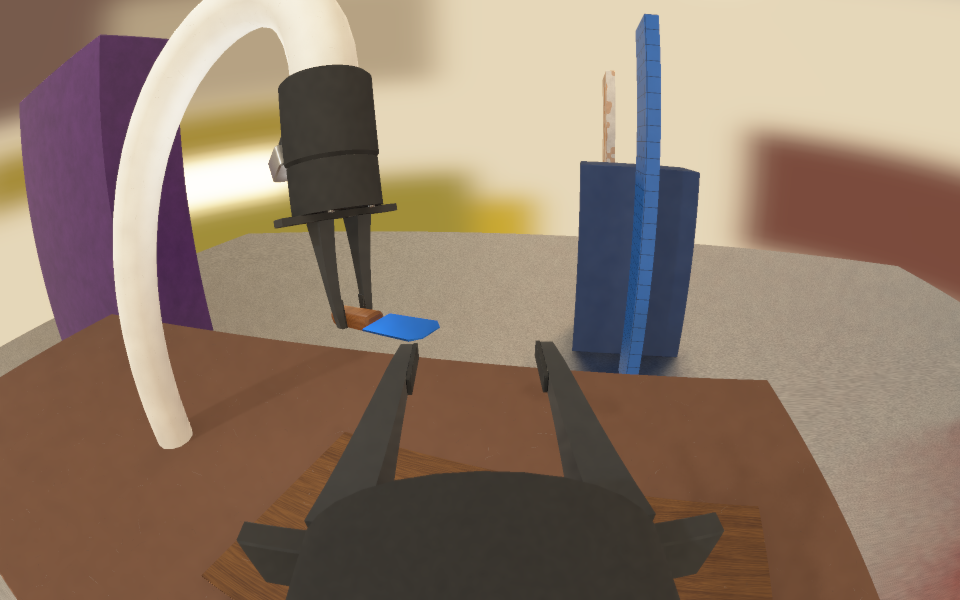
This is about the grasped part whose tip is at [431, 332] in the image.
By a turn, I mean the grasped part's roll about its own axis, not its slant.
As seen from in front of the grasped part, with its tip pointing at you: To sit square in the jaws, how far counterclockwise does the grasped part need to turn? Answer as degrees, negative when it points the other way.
-11.5
